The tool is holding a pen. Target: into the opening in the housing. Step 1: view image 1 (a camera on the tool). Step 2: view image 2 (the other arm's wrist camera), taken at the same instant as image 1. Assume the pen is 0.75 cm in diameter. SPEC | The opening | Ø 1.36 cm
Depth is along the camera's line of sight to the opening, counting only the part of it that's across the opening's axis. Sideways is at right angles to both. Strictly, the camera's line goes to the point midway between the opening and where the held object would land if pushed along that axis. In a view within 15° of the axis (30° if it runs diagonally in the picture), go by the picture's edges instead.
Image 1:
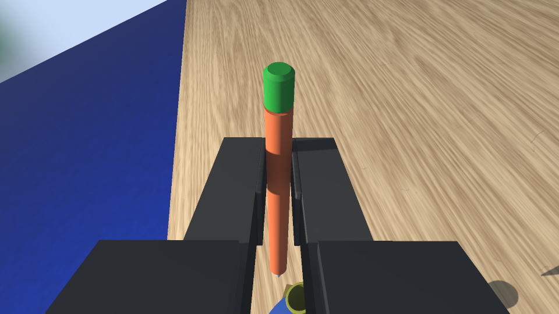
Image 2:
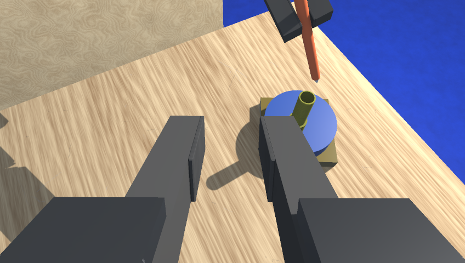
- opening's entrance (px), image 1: (300, 297)
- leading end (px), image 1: (278, 276)
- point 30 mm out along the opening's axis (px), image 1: (278, 270)
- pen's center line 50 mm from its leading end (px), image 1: (278, 217)
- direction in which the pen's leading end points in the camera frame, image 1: [0.00, 0.67, 0.74]
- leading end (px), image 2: (317, 82)
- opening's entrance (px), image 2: (307, 97)
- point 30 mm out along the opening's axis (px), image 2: (315, 77)
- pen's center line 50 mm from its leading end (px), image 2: (310, 48)
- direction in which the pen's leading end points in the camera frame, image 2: [0.36, 0.37, 0.86]
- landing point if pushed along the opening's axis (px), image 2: (310, 97)
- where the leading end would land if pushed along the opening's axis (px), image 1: (294, 296)

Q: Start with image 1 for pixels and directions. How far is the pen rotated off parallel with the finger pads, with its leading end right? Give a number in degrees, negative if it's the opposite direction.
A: 0

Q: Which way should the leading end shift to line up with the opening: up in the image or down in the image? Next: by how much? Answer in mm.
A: down, 0.8 mm

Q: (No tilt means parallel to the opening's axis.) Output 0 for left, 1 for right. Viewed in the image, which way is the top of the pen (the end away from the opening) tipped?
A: 1

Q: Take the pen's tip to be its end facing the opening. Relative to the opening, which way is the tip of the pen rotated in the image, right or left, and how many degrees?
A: Left, 22 degrees
